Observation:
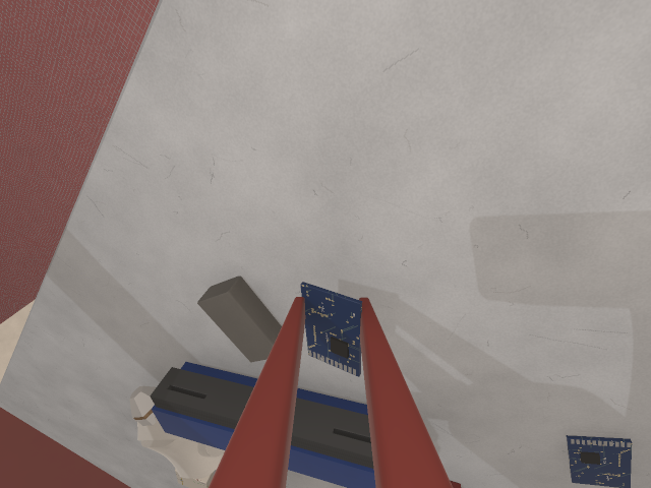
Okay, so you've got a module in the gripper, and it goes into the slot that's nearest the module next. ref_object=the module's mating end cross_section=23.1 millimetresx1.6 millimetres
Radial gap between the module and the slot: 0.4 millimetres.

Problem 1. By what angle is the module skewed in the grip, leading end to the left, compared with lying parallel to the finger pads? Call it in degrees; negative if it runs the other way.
-2
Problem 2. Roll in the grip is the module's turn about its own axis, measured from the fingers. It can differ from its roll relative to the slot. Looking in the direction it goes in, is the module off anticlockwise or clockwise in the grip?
clockwise
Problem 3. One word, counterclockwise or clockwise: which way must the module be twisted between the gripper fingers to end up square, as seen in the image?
counterclockwise
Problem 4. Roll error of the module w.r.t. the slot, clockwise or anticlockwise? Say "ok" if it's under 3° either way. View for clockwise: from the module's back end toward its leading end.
Clockwise
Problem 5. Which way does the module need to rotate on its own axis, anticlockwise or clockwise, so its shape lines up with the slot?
Anticlockwise
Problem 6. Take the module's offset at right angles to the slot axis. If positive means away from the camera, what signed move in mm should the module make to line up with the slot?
-3.1 mm
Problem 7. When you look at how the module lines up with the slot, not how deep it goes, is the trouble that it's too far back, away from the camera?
Yes
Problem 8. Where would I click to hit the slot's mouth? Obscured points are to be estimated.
x=357, y=436
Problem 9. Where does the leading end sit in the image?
x=333, y=364
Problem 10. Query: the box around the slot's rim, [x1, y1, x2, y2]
[332, 427, 382, 445]
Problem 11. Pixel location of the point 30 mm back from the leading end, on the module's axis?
x=331, y=311
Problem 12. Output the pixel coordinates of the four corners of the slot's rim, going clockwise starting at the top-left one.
x=334, y=427, x=382, y=440, x=382, y=445, x=332, y=432
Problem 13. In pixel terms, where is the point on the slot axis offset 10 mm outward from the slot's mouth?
x=357, y=425
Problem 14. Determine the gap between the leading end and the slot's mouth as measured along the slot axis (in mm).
50.5 mm
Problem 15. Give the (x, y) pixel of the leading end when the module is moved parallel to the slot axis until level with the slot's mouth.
x=337, y=429
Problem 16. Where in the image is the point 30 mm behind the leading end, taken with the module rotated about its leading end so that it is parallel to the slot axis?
x=331, y=311
